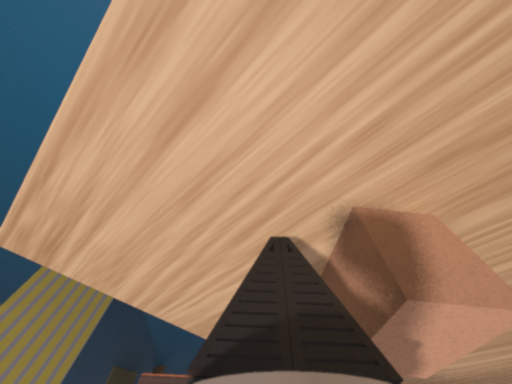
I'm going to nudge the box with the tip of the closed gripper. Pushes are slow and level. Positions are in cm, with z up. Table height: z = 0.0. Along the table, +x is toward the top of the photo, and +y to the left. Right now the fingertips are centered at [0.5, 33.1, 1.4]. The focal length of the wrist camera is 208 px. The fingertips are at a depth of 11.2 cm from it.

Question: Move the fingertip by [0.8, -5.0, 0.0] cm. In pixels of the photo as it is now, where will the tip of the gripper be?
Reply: [378, 232]

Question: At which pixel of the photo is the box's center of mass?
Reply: [388, 290]

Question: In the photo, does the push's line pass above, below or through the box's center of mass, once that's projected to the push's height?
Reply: Above it

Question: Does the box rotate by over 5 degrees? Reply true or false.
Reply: true
